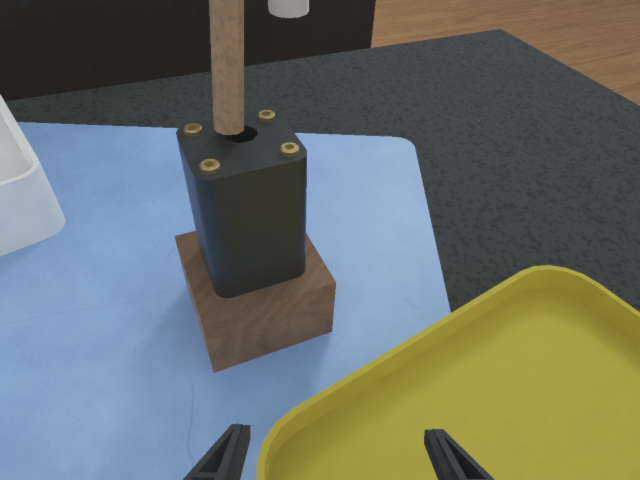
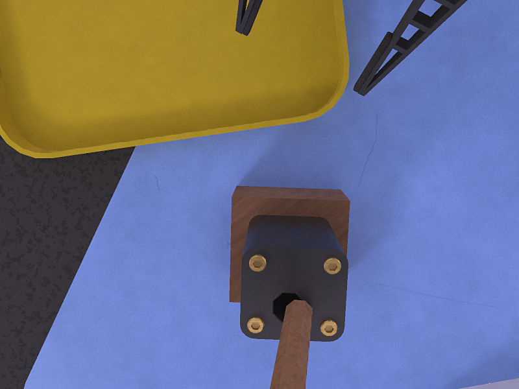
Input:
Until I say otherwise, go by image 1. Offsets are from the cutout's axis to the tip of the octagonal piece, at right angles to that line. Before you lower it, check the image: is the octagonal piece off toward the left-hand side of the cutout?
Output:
Yes
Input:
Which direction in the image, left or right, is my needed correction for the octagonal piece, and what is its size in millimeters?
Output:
Right, 3.7 mm
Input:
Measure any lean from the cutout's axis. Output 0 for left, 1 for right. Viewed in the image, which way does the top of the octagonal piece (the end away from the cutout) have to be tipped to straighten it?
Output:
0
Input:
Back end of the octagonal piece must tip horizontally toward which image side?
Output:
Left
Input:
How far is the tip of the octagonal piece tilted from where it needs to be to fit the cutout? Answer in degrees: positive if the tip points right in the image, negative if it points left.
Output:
-5°
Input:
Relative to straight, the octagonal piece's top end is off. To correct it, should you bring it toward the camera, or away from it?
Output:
toward
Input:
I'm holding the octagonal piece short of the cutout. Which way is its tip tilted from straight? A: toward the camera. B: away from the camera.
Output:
A
